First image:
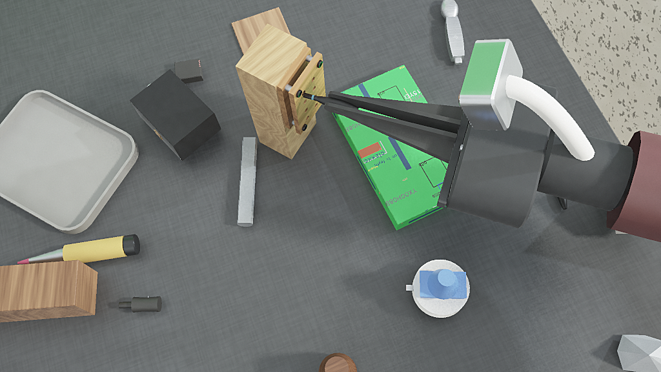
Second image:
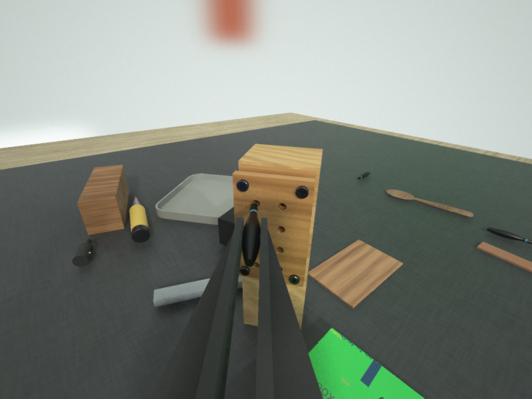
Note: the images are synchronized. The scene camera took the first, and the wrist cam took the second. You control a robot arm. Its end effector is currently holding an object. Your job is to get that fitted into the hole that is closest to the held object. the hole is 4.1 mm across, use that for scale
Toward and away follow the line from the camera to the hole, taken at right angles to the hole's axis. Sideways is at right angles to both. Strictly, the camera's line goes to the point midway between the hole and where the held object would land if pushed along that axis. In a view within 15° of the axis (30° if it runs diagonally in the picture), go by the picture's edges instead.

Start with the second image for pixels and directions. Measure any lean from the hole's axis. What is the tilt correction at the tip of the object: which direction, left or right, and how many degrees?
Right, 12°
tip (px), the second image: [254, 206]
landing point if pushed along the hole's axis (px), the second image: [254, 205]
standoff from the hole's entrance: 1 mm
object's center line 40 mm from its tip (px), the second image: [250, 256]
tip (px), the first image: [303, 95]
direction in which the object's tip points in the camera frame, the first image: [-0.95, -0.28, 0.15]
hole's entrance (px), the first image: [303, 93]
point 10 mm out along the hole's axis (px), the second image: [250, 213]
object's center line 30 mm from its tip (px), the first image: [341, 105]
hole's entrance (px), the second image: [255, 203]
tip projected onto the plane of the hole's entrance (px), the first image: [303, 94]
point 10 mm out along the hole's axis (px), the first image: [314, 98]
